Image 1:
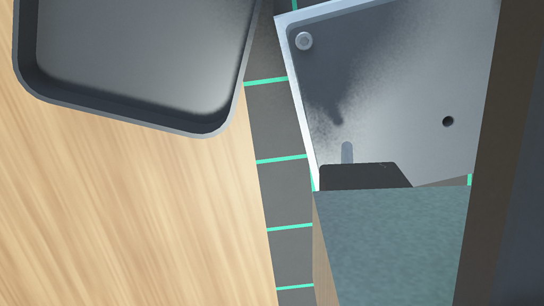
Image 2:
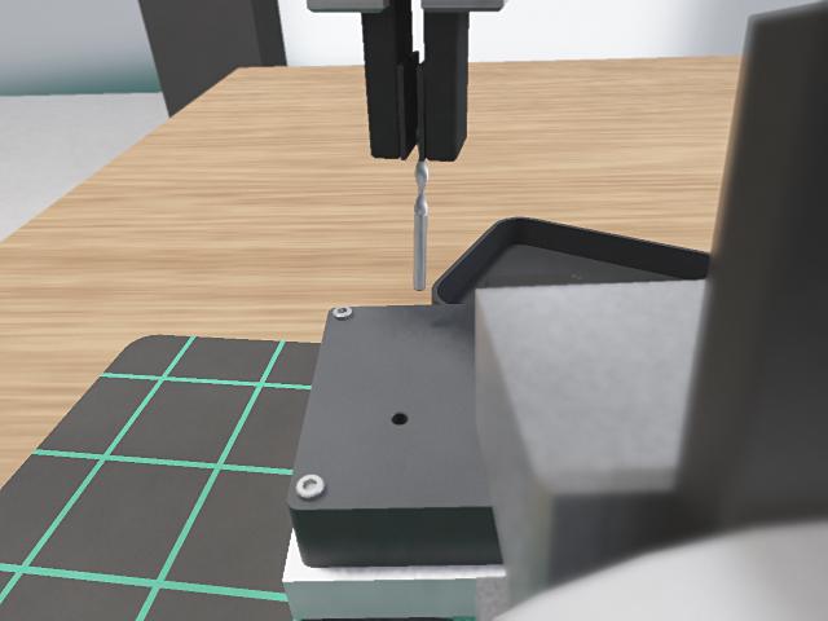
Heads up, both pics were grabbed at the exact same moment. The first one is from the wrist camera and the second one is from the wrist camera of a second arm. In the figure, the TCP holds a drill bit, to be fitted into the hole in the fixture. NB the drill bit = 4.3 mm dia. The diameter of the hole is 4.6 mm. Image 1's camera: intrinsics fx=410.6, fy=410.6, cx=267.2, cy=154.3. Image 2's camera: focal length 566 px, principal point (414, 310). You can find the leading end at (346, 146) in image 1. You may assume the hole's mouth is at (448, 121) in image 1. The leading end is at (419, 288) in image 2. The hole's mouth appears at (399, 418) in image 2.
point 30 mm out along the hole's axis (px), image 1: (484, 147)
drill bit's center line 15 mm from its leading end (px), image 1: (347, 160)
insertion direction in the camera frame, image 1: [-0.01, -0.37, 0.93]
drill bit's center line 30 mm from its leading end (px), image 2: (421, 197)
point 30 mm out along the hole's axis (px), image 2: (394, 330)
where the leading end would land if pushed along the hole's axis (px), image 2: (420, 324)
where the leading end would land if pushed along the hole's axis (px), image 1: (340, 134)

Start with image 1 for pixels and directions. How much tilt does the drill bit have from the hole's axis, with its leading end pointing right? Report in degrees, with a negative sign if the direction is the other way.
10

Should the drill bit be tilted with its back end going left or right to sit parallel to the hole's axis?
right

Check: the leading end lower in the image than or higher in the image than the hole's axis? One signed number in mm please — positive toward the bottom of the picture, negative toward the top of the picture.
5.4

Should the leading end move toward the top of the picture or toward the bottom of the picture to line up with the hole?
up

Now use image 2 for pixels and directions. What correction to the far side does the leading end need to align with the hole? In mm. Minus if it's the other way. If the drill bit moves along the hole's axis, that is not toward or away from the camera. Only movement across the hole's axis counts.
-44.1
